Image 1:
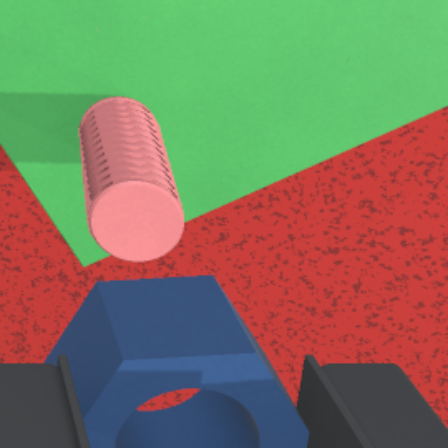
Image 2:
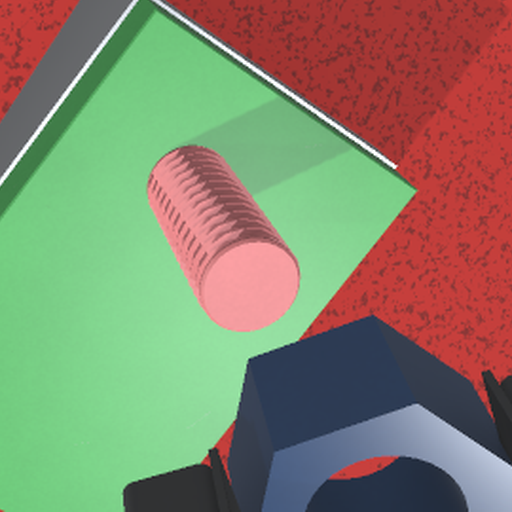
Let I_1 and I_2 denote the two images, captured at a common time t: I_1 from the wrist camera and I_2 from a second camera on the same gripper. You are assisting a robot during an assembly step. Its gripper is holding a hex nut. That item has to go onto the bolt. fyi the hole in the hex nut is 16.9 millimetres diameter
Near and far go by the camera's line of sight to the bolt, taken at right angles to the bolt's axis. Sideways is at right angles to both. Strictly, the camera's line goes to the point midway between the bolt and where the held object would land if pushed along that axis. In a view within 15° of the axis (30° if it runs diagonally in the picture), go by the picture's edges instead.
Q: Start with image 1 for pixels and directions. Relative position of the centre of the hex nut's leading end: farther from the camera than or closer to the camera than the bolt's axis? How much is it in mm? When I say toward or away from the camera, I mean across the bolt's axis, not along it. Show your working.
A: Image 1: leading end at (152, 359), bolt at (136, 223)
Image 2: leading end at (345, 420), bolt at (251, 287)
Let g be the gap along the axis, d the offset away from image 1's camera, and s the offset to the right in image 1
s ≈ -1.2 mm
In image 1 it looks 17.0 mm out along the axis: 0.56 g + 0.83 d + 0.01 s = 17.0
In image 2 it looks 17.5 mm out along the axis: 0.62 g - 0.78 d + 0.03 s = 17.5
Solving: g = 29.2 mm, d = 0.8 mm
Final answer: Farther, 0.8 mm
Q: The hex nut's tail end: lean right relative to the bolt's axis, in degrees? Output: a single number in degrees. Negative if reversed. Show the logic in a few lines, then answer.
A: Leading end at (152, 359)
10 mm back along its center line: (176, 421)
If it were straight, that would be at (163, 420)
The difference has a component of 13.4 px right
At about 8.57 px/mm, that's 13.4 / 8.57 = 1.6 mm
Its tail end leans asin(1.6 / 10) = 9° that way, so its leading end points left
Final answer: 9
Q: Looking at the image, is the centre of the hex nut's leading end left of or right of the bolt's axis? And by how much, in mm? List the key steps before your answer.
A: Leading end at (152, 359), bolt at (136, 223)
Gap along the axis ≈ 29.2 mm
Pushed straight on, it lands at (129, 228)
Its miss has a component of 7.7 px left
Scale that way ≈ 6.2 px/mm
Offset = 7.7 / 6.2 = 1.2 mm
Final answer: Left, 1.2 mm
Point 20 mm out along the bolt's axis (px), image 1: (151, 305)
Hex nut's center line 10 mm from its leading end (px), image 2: (373, 493)
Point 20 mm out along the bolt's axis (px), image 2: (307, 378)
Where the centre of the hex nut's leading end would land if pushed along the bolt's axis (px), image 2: (255, 278)
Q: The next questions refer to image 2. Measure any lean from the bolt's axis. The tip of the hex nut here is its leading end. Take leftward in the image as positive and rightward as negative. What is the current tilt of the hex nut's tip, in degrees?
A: -9°
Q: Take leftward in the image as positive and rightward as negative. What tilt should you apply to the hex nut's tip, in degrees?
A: 9°
